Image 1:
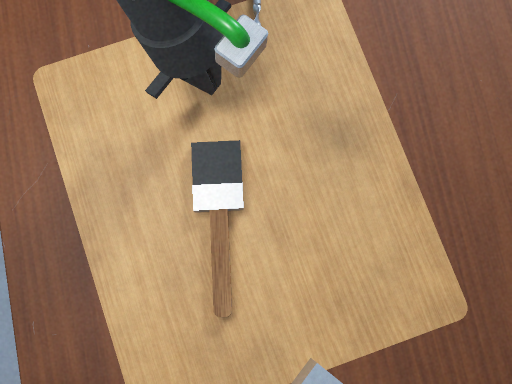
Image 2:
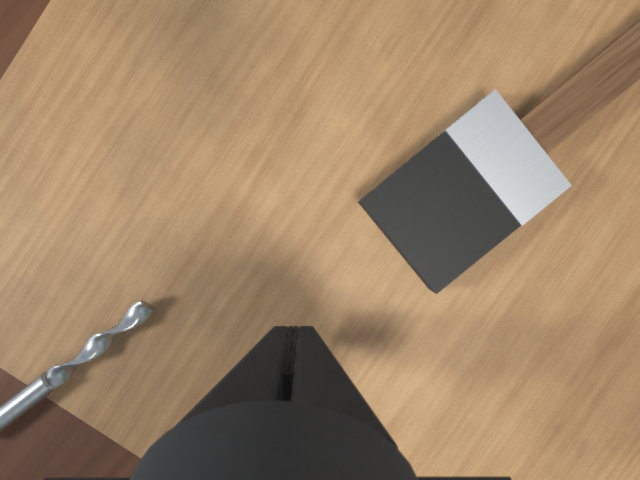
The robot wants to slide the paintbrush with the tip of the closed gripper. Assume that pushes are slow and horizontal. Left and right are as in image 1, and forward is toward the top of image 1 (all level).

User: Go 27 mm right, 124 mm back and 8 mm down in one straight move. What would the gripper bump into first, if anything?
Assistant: The paintbrush
